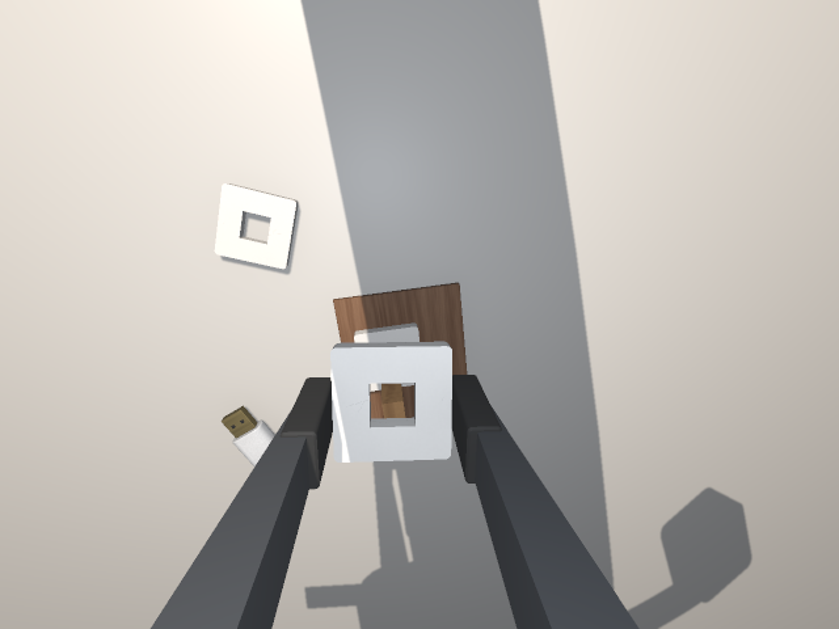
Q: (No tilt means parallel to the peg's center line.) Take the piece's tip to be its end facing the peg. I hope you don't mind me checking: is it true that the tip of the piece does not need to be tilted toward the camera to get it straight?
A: No
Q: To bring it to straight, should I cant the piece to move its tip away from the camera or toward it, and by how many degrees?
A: Tip toward the camera, 9°
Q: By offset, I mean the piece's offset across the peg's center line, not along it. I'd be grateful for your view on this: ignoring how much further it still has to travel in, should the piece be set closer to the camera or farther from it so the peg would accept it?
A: farther
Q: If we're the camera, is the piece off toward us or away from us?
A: toward us
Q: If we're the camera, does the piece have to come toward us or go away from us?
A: away from us
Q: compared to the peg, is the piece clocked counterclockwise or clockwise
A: clockwise
